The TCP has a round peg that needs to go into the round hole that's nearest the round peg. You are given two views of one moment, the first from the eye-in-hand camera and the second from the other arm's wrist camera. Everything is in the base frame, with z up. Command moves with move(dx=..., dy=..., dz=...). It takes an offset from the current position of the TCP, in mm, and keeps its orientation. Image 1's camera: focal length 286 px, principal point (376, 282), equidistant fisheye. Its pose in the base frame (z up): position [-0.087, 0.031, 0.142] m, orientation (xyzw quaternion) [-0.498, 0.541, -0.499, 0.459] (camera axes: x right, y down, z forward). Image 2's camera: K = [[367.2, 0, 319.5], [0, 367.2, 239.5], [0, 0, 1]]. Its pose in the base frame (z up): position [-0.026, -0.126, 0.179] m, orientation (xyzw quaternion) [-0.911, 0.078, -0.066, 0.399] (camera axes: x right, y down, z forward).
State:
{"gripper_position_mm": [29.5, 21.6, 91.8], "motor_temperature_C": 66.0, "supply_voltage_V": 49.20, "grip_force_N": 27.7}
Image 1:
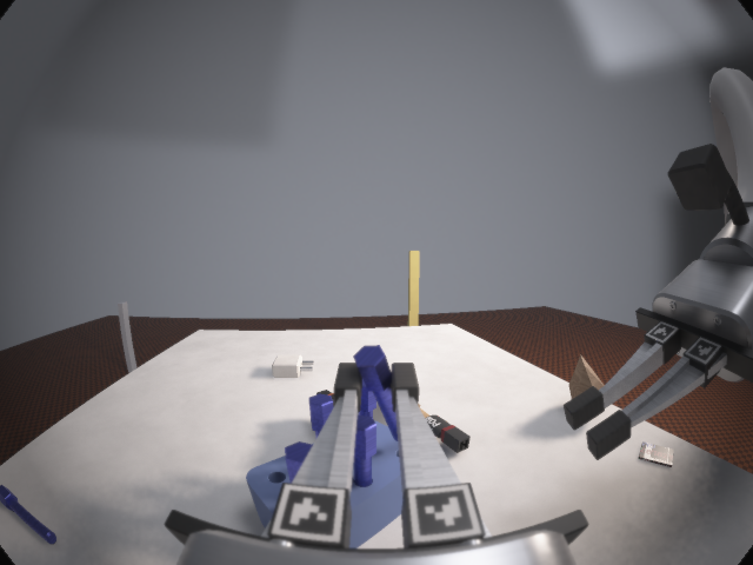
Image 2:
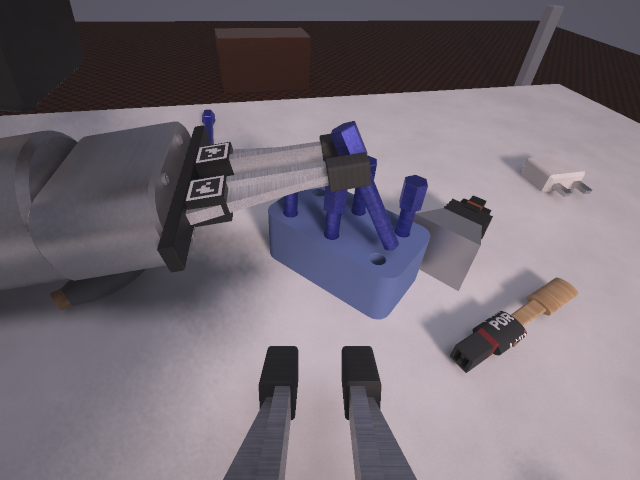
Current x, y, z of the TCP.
[29.5, 21.6, 91.8]
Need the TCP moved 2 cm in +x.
move(dx=20.0, dy=0.0, dz=0.0)
